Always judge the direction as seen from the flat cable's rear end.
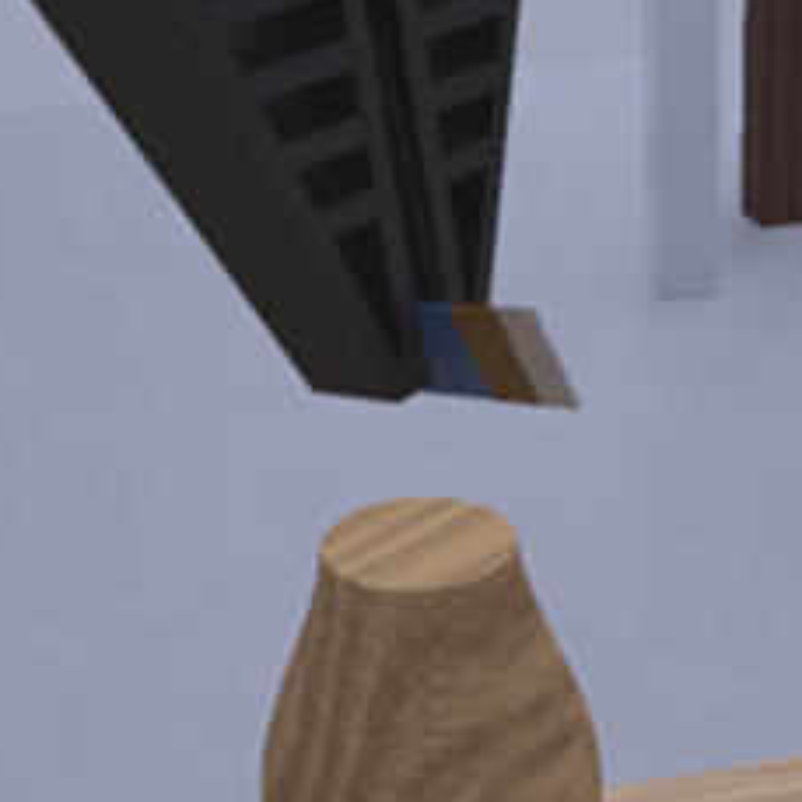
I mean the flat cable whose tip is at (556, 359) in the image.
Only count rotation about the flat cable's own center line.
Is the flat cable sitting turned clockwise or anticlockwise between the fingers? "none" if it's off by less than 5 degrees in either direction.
clockwise
